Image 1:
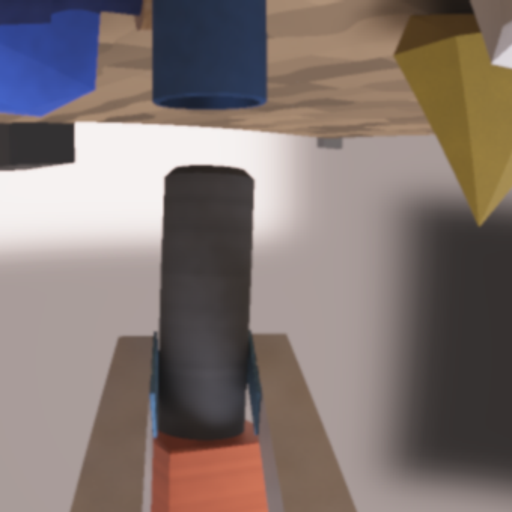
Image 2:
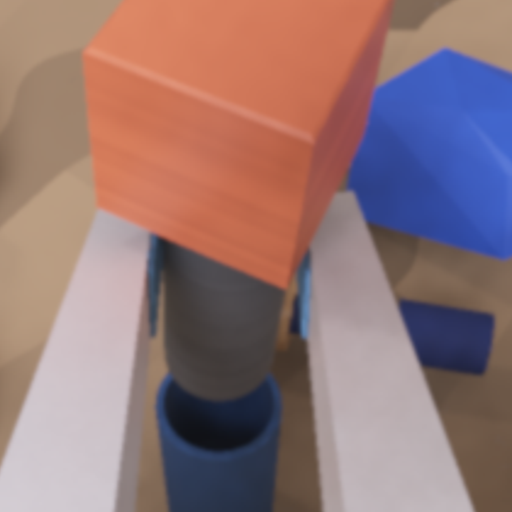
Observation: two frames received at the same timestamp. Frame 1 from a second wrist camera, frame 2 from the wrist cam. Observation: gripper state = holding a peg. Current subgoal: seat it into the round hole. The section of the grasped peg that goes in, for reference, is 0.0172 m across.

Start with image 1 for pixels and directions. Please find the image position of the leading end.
x=209, y=169
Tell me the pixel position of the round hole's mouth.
x=209, y=103
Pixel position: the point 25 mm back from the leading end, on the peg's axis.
x=205, y=300
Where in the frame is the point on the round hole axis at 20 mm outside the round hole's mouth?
x=210, y=208
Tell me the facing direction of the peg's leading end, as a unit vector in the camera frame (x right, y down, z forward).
[0.04, -0.98, -0.17]
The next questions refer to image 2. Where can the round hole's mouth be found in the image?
x=218, y=402
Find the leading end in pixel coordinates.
x=218, y=356
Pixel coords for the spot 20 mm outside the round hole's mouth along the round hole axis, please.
x=217, y=340
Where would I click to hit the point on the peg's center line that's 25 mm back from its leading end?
x=225, y=278
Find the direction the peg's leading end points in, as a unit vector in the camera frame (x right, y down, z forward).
[-0.05, 0.68, 0.74]
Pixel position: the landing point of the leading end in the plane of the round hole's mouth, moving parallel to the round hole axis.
x=218, y=393
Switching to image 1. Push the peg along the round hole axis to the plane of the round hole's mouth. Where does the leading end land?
x=209, y=104
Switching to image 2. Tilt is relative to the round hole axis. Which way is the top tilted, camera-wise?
Toward the camera.
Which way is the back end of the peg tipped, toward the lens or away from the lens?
Toward the lens
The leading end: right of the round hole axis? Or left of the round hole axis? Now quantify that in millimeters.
0.1 mm right
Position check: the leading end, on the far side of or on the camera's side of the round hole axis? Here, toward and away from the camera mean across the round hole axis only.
Far side
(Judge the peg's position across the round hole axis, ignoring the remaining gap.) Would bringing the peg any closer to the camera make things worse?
No
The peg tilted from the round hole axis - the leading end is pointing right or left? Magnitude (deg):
3° left
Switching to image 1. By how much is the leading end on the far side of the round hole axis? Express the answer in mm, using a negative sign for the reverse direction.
+1.8
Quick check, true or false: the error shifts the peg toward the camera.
False
